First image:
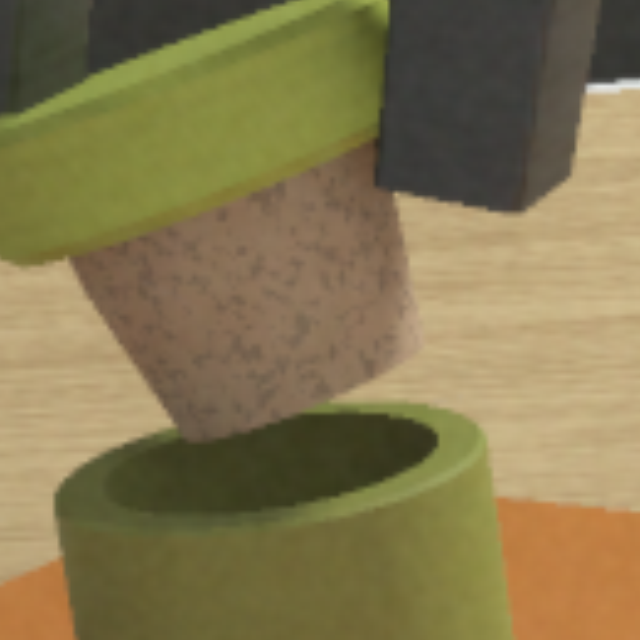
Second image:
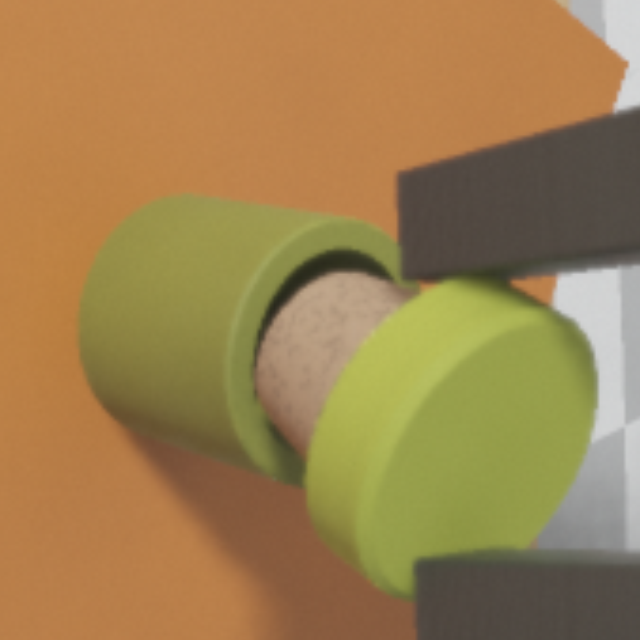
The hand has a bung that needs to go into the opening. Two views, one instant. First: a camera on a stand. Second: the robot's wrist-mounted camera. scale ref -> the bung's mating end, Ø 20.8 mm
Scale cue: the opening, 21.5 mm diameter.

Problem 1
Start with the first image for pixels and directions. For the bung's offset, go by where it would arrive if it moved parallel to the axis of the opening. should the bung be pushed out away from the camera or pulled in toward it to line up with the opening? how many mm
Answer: pulled in toward the camera, 3.8 mm
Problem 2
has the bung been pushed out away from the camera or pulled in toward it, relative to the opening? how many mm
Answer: pushed out away from the camera, 3.8 mm
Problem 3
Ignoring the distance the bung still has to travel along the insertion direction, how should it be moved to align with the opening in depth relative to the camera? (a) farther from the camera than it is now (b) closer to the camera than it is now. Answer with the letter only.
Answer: b
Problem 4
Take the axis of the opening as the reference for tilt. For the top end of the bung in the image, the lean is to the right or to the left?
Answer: left
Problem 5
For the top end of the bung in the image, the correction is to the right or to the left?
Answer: right
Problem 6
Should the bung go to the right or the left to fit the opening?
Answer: It should go to the left.
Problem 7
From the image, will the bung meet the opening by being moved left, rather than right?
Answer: Yes
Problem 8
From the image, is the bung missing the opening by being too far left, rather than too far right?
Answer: No
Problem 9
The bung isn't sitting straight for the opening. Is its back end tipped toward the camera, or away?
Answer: Away
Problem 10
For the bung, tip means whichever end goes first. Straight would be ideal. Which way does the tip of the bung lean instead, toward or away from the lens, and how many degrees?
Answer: Toward the lens, 7°
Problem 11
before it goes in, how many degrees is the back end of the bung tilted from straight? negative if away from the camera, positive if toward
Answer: -7°
